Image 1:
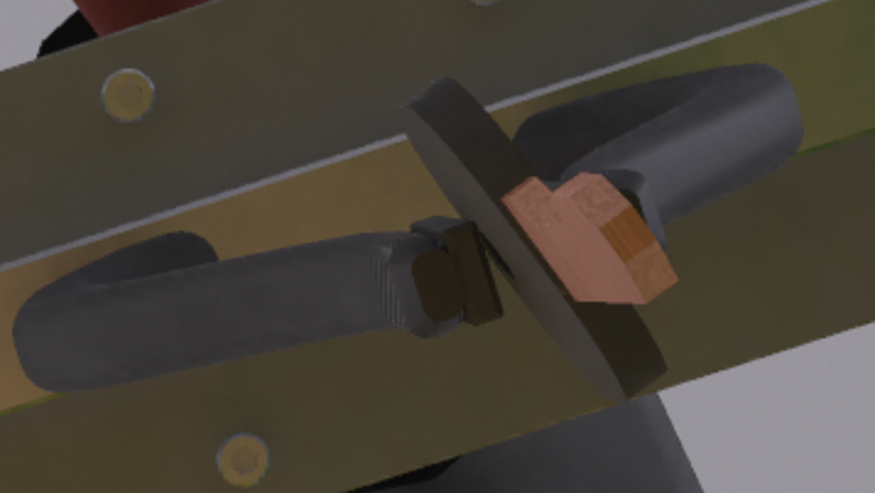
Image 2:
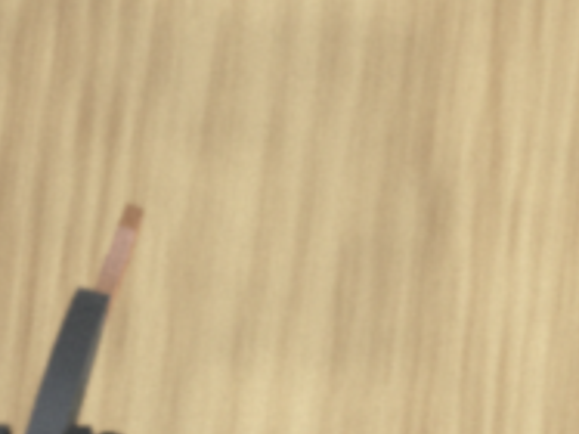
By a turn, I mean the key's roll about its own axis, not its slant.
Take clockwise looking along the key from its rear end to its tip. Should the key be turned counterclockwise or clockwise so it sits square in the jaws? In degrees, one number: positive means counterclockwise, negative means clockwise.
19
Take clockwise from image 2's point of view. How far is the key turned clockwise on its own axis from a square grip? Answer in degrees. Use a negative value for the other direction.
19
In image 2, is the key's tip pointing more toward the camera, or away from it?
away
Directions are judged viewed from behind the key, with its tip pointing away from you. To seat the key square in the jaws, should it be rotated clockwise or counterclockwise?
counterclockwise
